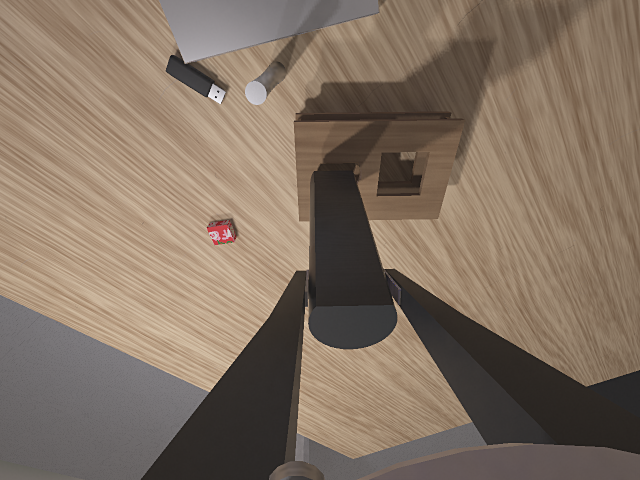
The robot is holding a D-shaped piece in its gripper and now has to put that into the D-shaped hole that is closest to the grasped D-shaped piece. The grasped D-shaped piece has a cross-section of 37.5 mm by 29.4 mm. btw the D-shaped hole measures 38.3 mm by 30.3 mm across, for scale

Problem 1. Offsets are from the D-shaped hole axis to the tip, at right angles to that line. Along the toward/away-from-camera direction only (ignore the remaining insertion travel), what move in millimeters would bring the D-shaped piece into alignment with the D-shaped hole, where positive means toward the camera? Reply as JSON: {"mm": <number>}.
{"mm": -2.7}
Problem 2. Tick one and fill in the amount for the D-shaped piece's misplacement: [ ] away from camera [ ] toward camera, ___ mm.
Toward camera, 2.7 mm
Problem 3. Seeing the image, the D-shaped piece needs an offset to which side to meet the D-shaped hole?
The right
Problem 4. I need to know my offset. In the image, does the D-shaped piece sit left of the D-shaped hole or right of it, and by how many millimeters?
Left of it, 5.9 mm
